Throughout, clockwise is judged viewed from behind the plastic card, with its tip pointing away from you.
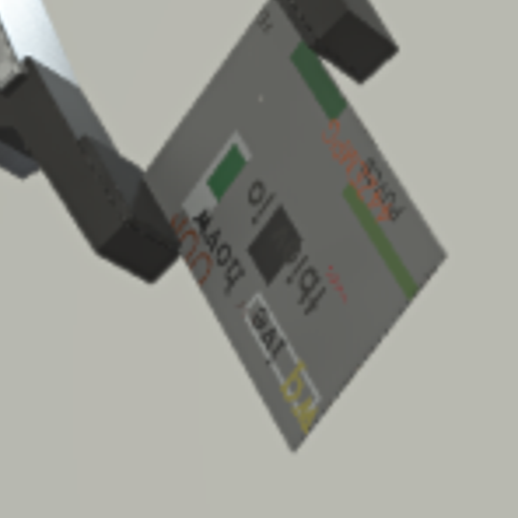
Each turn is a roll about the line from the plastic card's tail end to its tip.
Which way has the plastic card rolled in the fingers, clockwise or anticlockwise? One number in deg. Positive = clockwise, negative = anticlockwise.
13.9

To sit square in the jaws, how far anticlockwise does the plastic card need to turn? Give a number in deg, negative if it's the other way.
13.9
